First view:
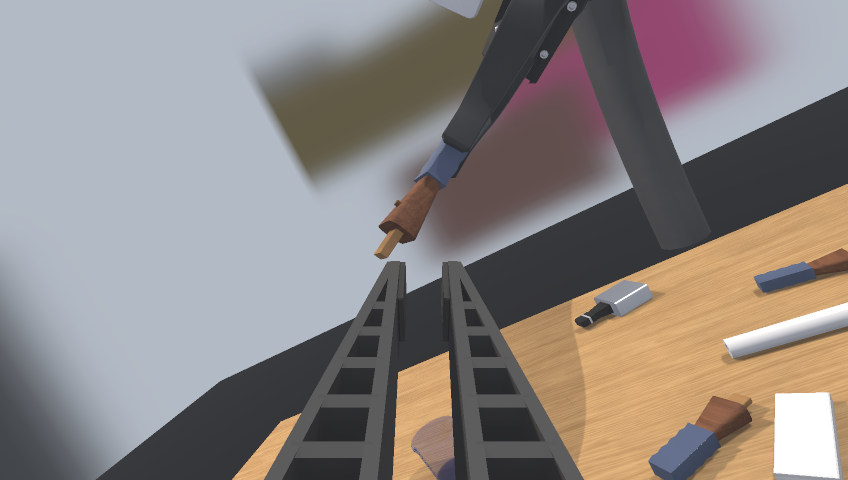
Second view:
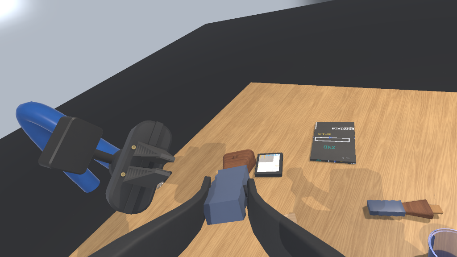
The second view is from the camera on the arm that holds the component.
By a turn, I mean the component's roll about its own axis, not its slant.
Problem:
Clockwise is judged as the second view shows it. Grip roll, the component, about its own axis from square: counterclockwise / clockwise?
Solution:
counterclockwise

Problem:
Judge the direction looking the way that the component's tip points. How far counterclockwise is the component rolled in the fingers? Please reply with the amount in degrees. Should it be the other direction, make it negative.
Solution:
17
